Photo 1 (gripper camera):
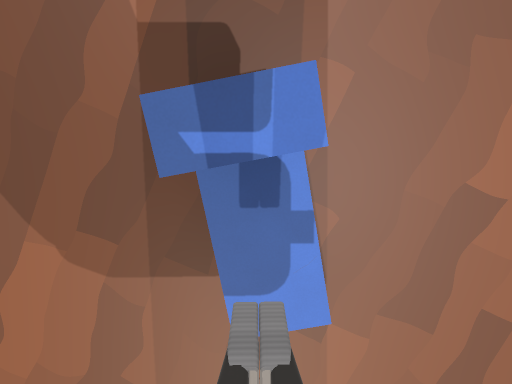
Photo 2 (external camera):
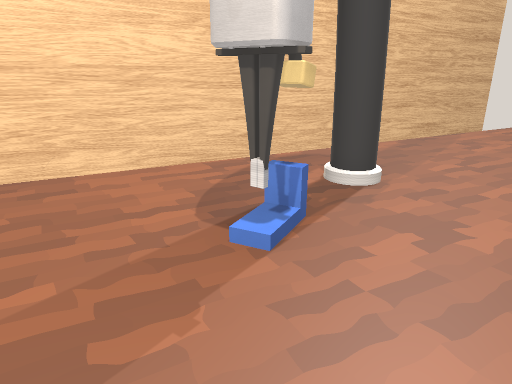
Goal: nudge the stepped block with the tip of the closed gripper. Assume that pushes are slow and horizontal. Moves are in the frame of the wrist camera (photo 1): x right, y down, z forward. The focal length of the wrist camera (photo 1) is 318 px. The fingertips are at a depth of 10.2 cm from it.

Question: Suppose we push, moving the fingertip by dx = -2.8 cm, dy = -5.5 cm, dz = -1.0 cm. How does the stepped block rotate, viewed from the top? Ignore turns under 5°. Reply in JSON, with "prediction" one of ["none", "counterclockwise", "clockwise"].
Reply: {"prediction": "clockwise"}

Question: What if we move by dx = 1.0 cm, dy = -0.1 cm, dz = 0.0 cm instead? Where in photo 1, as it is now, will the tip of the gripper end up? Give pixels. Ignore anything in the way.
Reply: [291, 311]

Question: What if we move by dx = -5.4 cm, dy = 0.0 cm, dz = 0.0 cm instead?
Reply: [91, 314]

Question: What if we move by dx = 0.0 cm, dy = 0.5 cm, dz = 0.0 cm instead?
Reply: [258, 330]
